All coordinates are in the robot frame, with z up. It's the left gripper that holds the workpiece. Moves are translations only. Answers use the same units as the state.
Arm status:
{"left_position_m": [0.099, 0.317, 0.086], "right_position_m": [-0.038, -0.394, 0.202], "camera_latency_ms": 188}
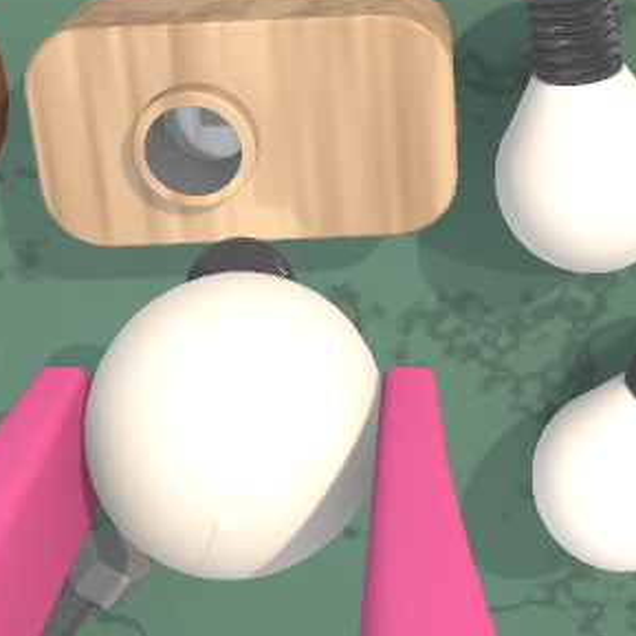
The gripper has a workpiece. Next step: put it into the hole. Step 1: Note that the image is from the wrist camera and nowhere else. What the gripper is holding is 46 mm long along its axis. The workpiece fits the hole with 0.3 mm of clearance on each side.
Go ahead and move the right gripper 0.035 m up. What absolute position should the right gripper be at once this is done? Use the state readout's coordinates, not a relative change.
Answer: [-0.038, -0.394, 0.237]
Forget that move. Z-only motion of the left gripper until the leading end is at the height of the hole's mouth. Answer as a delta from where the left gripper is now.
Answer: [0.000, 0.000, -0.032]
